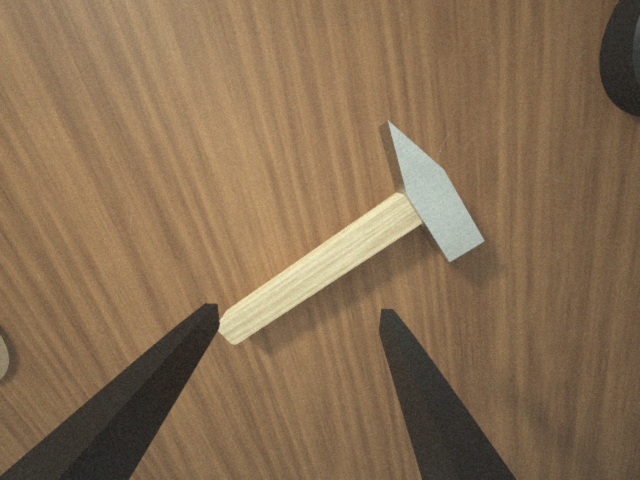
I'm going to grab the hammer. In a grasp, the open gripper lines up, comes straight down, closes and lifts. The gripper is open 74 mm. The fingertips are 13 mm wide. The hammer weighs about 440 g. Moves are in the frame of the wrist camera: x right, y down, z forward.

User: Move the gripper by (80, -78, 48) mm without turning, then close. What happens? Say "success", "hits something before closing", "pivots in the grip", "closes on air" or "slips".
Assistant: success

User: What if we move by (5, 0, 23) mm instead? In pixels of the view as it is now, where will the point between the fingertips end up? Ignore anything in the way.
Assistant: (311, 303)

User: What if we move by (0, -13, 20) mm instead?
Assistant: (302, 281)
